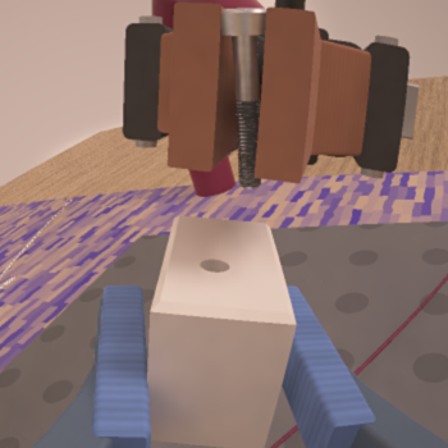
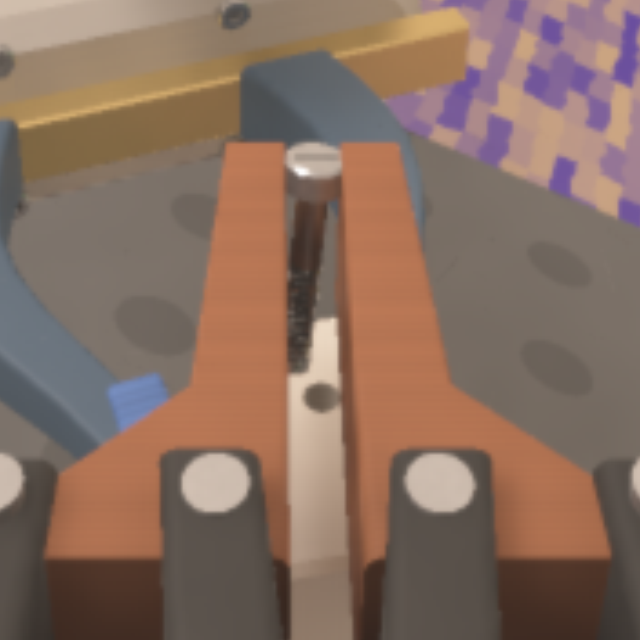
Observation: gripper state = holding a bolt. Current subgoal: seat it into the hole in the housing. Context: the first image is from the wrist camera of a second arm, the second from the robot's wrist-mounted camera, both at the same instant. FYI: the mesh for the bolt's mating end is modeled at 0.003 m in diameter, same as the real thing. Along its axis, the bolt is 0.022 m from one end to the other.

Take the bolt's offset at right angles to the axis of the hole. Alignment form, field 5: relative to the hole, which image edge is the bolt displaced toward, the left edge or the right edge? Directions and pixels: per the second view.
Left edge

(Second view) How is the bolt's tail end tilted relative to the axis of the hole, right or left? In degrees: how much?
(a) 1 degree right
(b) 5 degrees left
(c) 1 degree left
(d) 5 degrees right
d

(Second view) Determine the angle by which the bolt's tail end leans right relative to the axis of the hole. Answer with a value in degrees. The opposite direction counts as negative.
5

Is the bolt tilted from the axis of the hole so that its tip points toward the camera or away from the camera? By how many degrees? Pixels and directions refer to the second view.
Toward, 10 degrees

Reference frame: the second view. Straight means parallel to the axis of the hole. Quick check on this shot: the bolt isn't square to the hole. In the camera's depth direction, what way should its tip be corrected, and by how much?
Away from the camera, 10°

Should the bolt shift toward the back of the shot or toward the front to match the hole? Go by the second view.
Toward the back

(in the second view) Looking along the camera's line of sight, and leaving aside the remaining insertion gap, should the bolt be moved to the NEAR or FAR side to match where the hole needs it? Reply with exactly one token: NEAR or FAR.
FAR
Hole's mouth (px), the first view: (214,265)
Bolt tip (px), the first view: (249,184)
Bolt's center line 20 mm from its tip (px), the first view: (243,24)
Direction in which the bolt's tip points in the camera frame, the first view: [0.12, 0.83, 0.54]
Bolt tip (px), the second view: (293,365)
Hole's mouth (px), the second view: (321,397)
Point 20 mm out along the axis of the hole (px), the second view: (324,241)
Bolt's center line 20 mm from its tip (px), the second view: (314,175)
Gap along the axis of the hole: 10 mm
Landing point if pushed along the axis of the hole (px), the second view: (293,439)
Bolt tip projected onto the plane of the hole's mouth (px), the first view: (242,253)
